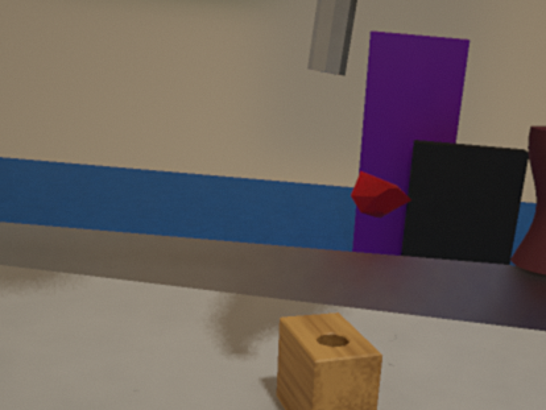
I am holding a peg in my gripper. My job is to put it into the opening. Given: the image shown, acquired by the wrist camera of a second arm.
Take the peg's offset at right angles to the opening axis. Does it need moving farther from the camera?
No.

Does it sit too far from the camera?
Yes.

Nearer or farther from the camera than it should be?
farther

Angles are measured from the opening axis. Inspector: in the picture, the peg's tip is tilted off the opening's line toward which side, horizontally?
Left

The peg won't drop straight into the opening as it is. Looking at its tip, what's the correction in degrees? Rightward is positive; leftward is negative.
+6°

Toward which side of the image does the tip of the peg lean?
Left

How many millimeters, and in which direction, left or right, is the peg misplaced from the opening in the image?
7.4 mm, left

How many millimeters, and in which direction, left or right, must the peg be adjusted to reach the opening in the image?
7.4 mm, right

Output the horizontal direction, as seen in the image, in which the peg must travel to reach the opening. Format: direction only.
right
